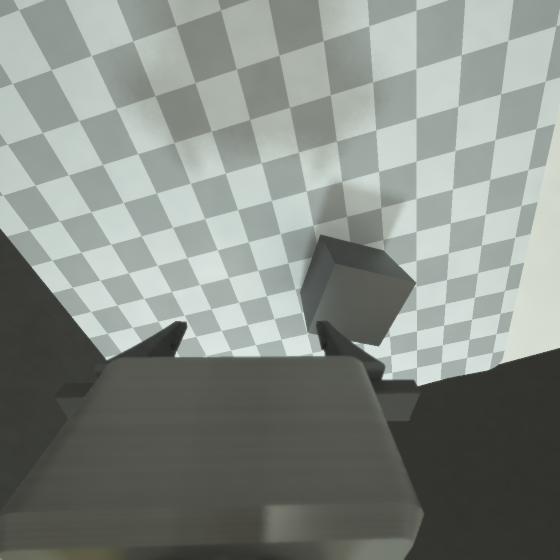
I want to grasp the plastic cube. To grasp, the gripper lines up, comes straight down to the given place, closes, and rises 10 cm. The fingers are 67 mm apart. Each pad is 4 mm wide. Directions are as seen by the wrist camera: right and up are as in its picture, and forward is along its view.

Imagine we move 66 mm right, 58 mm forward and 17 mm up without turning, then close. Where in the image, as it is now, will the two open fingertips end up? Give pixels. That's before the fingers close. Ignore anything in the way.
(304, 287) and (393, 287)

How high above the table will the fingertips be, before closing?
27 mm

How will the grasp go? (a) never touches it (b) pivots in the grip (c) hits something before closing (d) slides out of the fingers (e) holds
e

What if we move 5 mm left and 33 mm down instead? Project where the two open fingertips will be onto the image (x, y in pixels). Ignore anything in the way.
(178, 388) and (306, 387)

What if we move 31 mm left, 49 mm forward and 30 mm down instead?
(168, 354) and (262, 354)
